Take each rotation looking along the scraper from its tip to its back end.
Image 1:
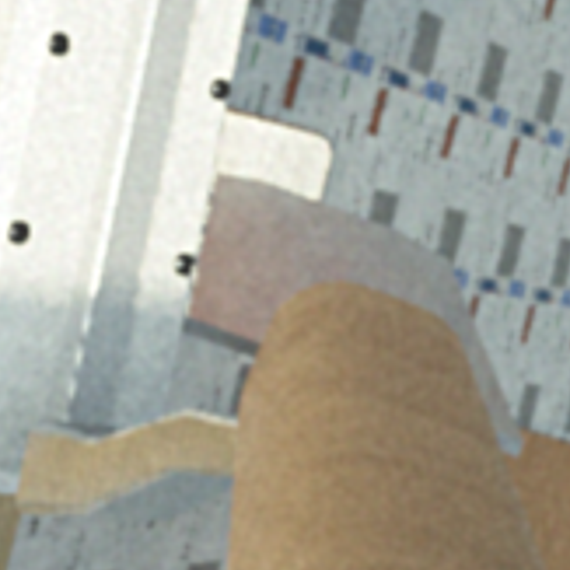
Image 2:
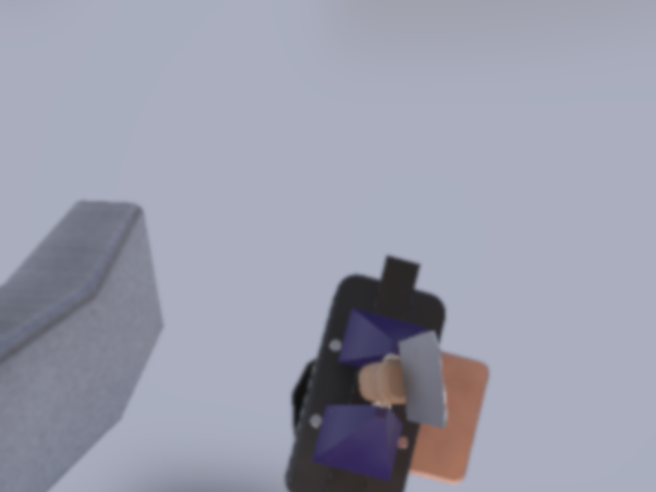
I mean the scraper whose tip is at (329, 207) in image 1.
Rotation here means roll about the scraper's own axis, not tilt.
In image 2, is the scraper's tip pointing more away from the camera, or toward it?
Toward
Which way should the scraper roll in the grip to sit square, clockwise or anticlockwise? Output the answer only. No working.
Clockwise
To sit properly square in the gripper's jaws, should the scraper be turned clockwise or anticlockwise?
Clockwise
